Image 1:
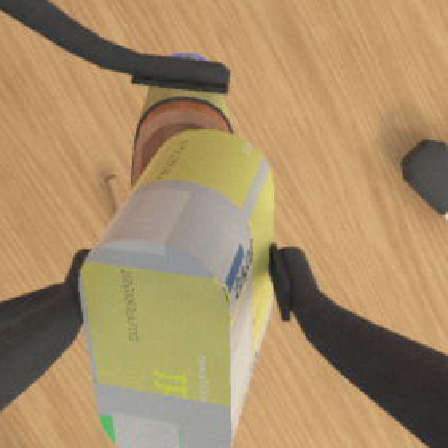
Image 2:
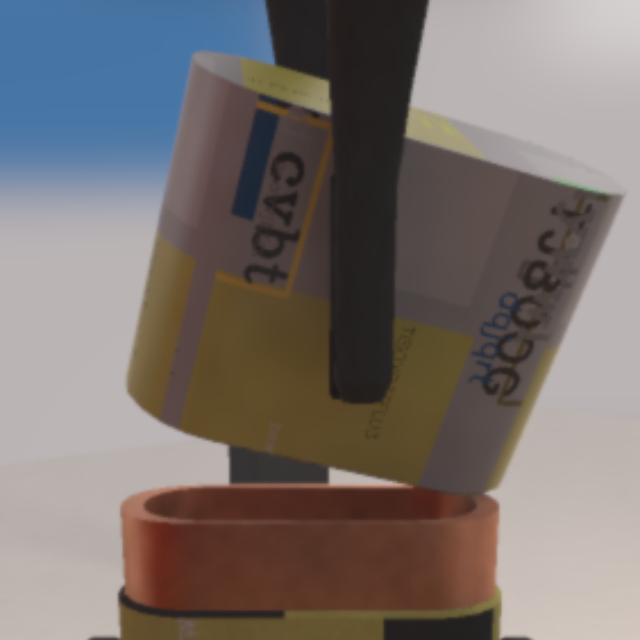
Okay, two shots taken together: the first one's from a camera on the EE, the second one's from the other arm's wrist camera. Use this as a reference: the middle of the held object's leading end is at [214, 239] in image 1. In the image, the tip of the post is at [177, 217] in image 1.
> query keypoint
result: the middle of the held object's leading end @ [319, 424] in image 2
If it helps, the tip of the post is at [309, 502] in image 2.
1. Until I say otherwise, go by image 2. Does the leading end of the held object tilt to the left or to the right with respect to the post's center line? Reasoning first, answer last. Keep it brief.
Leading end at [319, 424]
30 mm back along its center line: [407, 145]
If it were straight, that would be at [319, 130]
The difference has a component of 84.9 px to the right
At about 10.16 px/mm, that's 84.9 / 10.16 = 8.4 mm
Its back end leans asin(8.4 / 30) = 16° that way, so its leading end points to the left
Answer: left
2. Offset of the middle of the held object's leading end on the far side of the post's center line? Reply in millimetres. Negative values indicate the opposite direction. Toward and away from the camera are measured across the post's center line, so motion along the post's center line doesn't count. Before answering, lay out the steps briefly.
Image 2: leading end at [319, 424], post at [309, 502]
Image 1: leading end at [214, 239], post at [177, 217]
Let g be the gap along the axis, d the offset away from image 2's camera, and s the offset to the right in image 2
s ≈ 1.0 mm
In image 2 it looks 8.5 mm out along the axis: 0.97 g + 0.23 d = 8.5
In image 1 it looks 6.6 mm across the axis (right is positive): 1.0 d - 0.07 s = 6.6
Solving: g = 7.2 mm, d = 6.7 mm
Answer: +6.7
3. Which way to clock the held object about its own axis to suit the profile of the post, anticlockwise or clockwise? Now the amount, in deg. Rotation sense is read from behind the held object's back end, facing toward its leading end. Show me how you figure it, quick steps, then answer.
Across its leading end, its midline runs from [125, 380] to [498, 466]
Matched to the post, that would run from [128, 371] to [502, 476]
So it's rolled about 7° anticlockwise
Answer: 7° clockwise
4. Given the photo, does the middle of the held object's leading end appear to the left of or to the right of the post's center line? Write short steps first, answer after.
Leading end at [319, 424], post at [309, 502]
Gap along the axis ≈ 7.2 mm
Pushed straight on, it lands at [319, 488]
Its miss has a component of 9.3 px to the right
Scale that way ≈ 9.18 px/mm
Offset = 9.3 / 9.18 = 1.0 mm
Answer: right
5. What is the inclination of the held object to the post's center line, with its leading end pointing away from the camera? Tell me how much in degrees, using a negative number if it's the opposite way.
+15
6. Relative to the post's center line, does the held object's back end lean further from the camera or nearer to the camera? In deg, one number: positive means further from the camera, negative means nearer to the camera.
-15
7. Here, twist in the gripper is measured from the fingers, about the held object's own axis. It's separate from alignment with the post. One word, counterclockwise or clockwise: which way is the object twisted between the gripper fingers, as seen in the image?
counterclockwise
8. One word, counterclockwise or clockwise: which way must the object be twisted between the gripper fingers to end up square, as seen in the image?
clockwise
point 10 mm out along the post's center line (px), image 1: [176, 235]
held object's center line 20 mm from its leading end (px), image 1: [182, 312]
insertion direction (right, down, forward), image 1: [0.00, -0.29, 0.96]
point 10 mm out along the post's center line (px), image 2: [309, 407]
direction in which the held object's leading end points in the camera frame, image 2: [-0.27, 0.81, 0.52]
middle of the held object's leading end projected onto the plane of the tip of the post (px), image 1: [213, 226]
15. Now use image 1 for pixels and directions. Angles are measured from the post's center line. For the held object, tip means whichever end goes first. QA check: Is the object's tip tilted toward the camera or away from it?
The tip is tilted 14° toward the camera.
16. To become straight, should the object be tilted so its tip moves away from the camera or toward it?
It should be tilted so its tip moves away from the camera.
